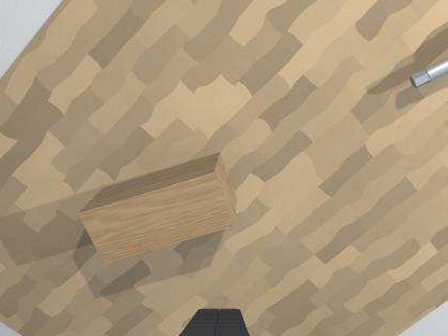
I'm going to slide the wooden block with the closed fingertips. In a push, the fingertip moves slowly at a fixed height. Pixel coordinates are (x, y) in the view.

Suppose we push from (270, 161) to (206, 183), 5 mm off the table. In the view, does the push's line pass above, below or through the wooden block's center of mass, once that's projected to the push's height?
Through it

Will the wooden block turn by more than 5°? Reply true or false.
false
